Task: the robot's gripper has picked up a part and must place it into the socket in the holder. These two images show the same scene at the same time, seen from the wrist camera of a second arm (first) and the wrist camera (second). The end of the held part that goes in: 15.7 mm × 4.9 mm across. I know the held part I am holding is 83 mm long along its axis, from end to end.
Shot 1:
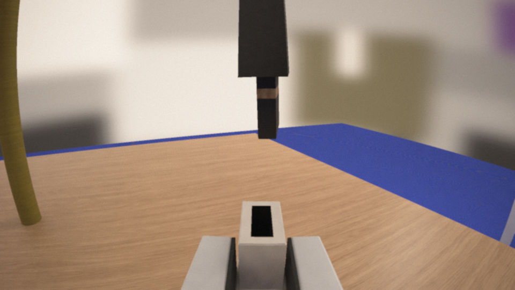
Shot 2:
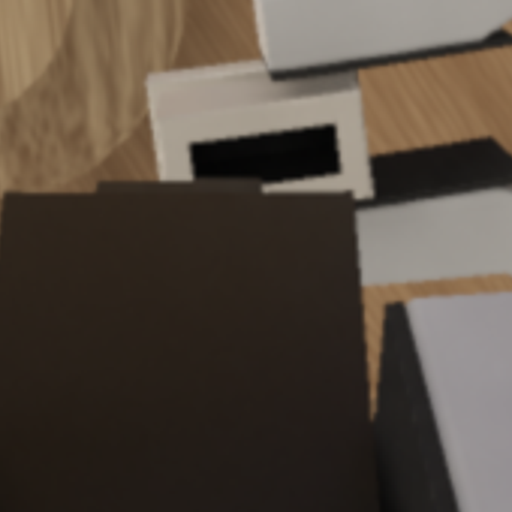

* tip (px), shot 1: (269, 132)
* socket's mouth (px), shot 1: (261, 219)
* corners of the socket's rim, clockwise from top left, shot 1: (251, 205), (270, 205), (273, 237), (250, 236)
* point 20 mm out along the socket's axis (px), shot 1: (262, 156)
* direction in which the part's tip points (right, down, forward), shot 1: [0.03, 0.95, 0.30]
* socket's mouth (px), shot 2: (265, 159)
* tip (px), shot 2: (179, 203)
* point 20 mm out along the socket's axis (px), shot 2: (274, 200)
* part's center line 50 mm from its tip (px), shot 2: (175, 412)
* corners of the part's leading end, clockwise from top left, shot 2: (102, 180), (256, 179), (256, 225), (102, 225)
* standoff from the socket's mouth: 24.4 mm
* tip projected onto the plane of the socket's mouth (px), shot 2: (182, 152)
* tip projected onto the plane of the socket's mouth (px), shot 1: (267, 204)

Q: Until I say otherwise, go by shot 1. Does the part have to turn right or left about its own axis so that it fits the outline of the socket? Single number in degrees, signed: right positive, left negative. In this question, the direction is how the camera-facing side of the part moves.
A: 7

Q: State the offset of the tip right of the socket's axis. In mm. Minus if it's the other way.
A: 1.7

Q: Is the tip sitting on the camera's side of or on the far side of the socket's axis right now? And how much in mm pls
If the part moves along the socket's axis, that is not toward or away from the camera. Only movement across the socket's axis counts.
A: far side, 9.2 mm

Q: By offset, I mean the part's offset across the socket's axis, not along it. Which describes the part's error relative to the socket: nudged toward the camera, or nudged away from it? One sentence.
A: It's nudged away from the camera.

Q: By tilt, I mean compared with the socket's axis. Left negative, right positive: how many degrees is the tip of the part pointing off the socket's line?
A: 2°

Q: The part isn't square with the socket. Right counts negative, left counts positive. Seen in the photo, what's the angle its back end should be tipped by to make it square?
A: -2°

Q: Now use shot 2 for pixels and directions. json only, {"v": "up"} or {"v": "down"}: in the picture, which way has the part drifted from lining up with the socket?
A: {"v": "up"}
